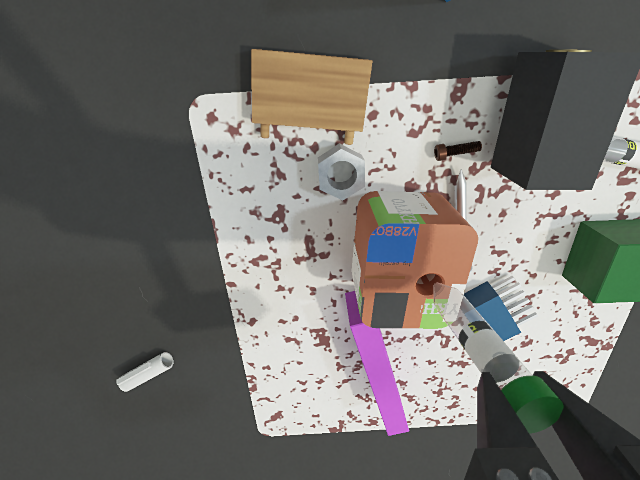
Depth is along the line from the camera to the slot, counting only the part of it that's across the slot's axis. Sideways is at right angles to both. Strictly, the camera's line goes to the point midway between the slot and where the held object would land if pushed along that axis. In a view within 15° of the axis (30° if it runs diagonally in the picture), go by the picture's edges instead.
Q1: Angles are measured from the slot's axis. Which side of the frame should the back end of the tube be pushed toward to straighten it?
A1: Left

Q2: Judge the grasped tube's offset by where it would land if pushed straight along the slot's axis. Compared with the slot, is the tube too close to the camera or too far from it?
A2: Too close

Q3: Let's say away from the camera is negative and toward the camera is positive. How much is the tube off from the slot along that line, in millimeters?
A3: +8.4 mm
